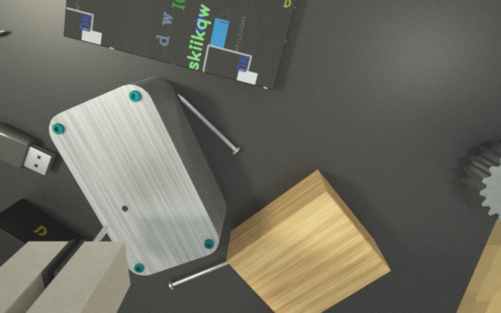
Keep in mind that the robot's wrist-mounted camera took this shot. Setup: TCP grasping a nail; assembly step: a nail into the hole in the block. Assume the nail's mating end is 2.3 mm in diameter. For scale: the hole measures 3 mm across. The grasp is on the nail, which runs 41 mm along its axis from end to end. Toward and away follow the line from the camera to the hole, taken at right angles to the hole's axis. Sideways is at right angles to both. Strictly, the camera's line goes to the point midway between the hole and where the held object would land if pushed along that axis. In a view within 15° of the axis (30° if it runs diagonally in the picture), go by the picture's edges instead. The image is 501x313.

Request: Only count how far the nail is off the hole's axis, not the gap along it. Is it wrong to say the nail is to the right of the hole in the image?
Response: Yes
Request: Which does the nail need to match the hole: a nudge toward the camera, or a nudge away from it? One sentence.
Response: It needs a nudge toward the camera.
